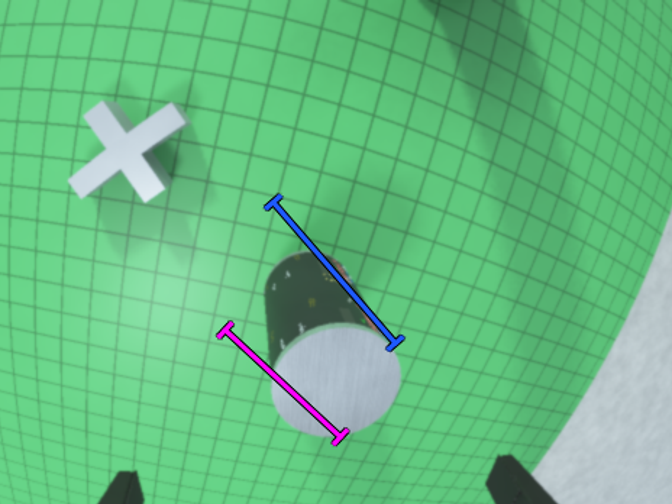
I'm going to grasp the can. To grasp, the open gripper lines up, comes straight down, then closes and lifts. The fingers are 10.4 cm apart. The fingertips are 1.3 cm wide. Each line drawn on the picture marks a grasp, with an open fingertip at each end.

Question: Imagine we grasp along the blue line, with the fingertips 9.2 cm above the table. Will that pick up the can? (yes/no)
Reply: no
